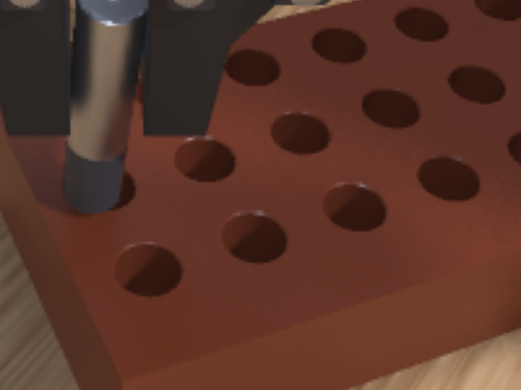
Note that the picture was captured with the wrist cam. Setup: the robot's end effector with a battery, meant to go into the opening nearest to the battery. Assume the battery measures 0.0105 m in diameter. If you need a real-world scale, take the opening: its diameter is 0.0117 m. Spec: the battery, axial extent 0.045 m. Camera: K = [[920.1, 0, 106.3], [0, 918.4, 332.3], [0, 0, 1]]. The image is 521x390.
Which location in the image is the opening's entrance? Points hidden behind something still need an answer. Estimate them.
(103, 186)
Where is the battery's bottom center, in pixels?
(91, 191)
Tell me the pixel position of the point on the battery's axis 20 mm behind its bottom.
(99, 115)
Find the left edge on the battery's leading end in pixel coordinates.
(63, 190)
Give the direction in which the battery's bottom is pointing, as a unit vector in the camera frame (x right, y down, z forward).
[-0.08, 0.49, 0.87]
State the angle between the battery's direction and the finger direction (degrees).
8
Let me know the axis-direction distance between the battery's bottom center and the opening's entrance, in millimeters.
2.6
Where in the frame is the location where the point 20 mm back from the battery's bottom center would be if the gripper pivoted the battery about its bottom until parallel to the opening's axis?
(92, 107)
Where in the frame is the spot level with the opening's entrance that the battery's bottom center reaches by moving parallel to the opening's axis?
(91, 201)
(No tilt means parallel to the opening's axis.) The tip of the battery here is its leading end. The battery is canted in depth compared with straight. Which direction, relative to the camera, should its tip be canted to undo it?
Toward the camera
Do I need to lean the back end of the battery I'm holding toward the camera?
No.
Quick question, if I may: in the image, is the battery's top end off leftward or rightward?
It is off 3° rightward.
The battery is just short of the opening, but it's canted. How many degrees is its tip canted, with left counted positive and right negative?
+3°
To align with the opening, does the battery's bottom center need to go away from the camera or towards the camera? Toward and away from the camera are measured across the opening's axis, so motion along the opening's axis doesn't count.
Away
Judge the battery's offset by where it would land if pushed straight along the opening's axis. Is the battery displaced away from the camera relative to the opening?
No
